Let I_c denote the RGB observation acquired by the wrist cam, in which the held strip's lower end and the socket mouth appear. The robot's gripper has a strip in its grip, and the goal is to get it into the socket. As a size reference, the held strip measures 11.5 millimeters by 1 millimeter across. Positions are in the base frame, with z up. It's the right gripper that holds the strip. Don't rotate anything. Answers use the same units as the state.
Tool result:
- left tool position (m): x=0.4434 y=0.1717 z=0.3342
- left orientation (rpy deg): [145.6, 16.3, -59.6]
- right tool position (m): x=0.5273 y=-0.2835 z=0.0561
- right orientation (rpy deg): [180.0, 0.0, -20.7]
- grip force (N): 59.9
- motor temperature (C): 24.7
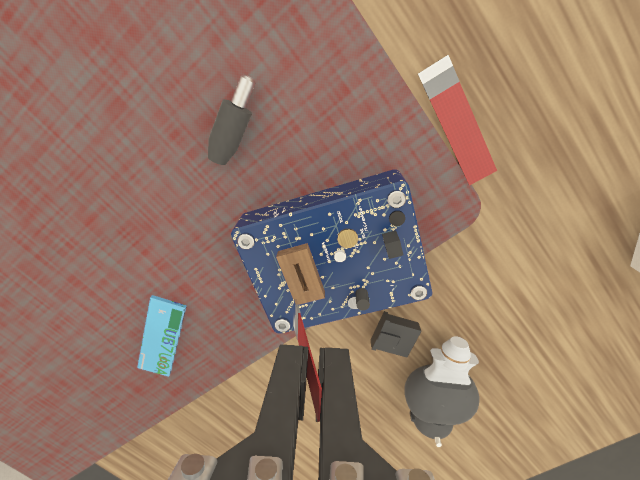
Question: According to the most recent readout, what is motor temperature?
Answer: 24.7 C

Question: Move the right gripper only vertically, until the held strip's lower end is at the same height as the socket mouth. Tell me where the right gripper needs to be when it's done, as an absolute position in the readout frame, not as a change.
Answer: x=0.5273 y=-0.2835 z=0.0523

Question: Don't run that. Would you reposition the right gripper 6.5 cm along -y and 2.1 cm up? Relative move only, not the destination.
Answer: x=0.0000 y=-0.0650 z=0.0210
